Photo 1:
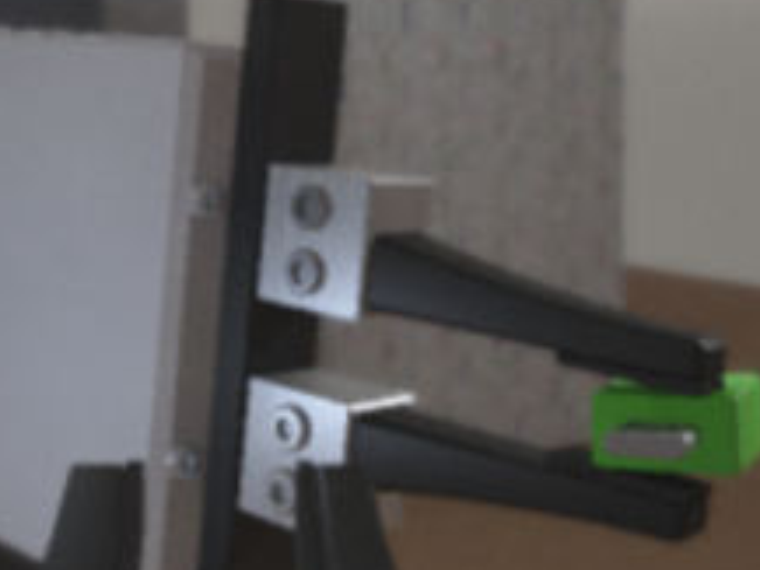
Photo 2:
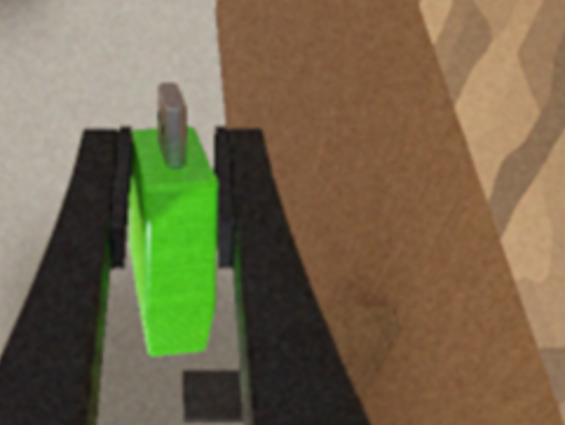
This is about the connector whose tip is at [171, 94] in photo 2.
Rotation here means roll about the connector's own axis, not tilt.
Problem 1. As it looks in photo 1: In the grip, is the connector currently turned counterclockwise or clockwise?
counterclockwise
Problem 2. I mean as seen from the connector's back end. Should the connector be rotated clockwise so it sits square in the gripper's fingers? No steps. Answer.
no
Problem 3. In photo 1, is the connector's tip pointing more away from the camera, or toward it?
toward
